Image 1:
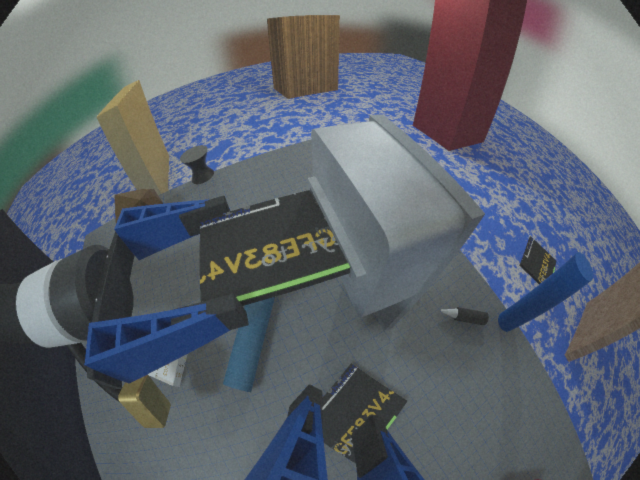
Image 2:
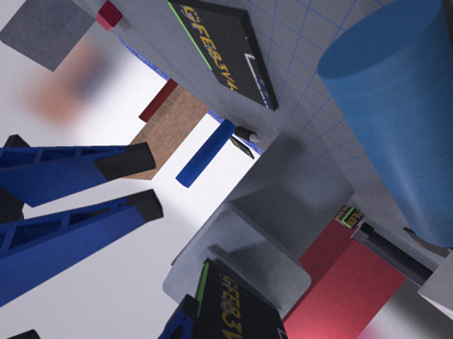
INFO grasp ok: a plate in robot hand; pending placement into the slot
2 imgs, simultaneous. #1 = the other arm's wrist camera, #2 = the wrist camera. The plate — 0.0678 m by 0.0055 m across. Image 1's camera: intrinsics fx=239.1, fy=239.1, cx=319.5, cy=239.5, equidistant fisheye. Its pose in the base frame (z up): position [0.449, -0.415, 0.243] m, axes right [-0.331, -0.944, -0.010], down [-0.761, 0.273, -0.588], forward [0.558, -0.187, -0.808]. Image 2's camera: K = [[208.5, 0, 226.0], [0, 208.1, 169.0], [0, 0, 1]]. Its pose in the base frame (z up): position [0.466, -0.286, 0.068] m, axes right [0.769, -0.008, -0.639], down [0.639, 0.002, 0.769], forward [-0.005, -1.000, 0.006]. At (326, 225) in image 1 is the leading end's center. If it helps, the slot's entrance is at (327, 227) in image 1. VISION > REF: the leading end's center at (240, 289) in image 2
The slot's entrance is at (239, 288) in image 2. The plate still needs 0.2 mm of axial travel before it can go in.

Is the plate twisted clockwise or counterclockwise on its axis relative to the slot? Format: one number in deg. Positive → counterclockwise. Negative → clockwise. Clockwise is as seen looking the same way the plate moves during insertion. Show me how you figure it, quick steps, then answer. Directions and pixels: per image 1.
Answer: Across its leading end, its midline runs from (309, 193) to (350, 270)
Matched to the slot, that would run from (309, 189) to (349, 273)
So it's rolled about 6° counterclockwise
So: 6
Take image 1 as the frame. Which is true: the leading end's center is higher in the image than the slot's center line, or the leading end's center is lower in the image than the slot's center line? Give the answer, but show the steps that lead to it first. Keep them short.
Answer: Leading end at (326, 225), slot at (327, 227)
Gap along the axis ≈ 0.2 mm
Pushed straight in, it lands at (327, 225)
Its miss has a component of 1.8 px toward the top of the picture
Scale that way ≈ 1.7 px/mm
Offset = 1.8 / 1.7 = 1.1 mm
So: higher
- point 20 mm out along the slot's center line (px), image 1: (295, 236)
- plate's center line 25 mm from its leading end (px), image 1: (285, 237)
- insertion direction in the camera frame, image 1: [0.94, -0.27, 0.19]
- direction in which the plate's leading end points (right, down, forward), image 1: [0.94, -0.27, 0.19]
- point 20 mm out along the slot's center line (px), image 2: (240, 305)
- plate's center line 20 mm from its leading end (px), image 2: (242, 306)
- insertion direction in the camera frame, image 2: [0.01, 0.00, 1.00]
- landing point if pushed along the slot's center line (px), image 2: (240, 289)
